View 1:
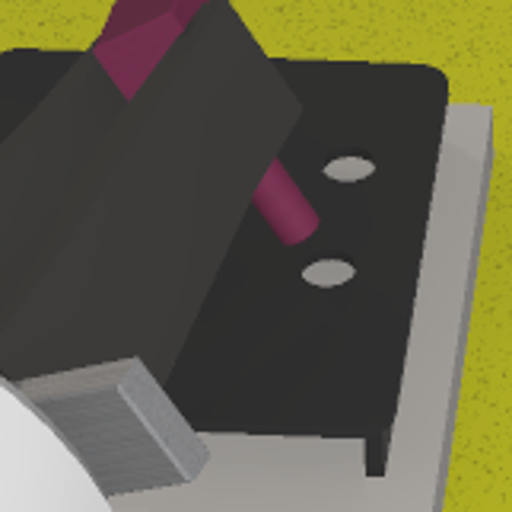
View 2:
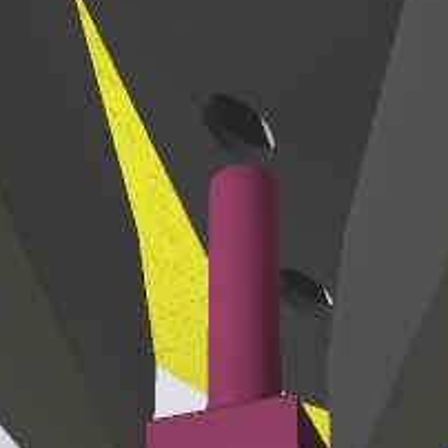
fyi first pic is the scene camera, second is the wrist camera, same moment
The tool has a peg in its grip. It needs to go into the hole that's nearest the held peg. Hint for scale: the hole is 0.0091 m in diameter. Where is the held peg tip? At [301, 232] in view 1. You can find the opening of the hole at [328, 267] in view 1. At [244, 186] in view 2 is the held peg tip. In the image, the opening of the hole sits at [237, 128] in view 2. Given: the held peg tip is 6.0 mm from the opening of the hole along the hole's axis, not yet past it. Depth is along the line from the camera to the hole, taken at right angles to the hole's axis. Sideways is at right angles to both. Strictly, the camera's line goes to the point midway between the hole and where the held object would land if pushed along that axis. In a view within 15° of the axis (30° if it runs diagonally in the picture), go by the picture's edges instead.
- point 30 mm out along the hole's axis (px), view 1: [318, 119]
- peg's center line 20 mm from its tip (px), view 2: [244, 346]
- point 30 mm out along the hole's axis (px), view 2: [86, 343]
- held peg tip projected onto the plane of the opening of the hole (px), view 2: [272, 145]
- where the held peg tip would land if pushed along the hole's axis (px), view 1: [303, 260]
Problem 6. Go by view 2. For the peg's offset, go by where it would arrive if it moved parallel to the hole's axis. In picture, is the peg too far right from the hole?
Yes
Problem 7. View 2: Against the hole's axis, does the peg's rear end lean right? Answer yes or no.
yes
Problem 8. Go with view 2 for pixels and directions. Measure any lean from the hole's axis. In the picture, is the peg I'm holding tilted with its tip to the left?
Yes
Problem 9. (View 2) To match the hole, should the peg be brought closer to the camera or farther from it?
Farther
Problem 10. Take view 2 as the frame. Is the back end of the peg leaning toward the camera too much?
Yes
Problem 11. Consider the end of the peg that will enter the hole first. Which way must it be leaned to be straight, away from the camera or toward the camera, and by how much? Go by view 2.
Toward the camera, 17°
